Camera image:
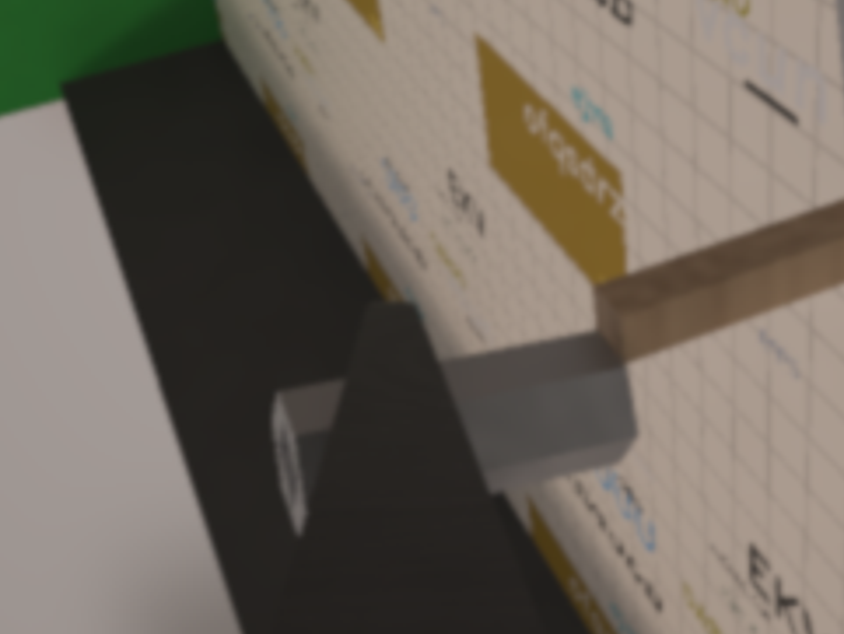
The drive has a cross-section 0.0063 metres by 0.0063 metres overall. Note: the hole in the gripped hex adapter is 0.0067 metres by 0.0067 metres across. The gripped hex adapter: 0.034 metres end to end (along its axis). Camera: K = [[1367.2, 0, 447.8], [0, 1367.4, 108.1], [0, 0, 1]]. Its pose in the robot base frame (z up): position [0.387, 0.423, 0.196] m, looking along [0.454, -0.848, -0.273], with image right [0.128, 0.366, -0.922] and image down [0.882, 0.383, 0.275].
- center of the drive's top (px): (608, 325)
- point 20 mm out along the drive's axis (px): (426, 390)
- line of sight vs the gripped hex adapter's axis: 68°
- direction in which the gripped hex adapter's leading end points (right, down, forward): [0.95, -0.13, 0.29]
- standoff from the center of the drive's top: 1.6 mm
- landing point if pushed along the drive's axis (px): (624, 390)
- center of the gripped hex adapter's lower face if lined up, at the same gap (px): (594, 330)
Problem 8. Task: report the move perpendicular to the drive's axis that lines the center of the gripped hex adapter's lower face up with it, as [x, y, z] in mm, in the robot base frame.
[-6.7, -2.5, 0.0]
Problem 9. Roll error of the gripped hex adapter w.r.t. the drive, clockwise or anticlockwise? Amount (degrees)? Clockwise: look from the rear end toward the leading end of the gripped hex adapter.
30° clockwise
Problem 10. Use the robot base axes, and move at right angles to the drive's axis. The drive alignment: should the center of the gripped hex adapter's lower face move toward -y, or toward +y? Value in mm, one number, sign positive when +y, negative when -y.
-2.5
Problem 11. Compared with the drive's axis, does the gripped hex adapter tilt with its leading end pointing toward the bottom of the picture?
yes
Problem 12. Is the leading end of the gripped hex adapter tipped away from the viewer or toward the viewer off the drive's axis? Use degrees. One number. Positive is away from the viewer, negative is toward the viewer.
3
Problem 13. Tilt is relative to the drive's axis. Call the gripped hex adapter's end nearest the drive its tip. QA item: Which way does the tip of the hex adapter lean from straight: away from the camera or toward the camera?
The tip leans 3° away from the camera.
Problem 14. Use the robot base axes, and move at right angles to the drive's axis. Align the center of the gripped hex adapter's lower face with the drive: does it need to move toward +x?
no
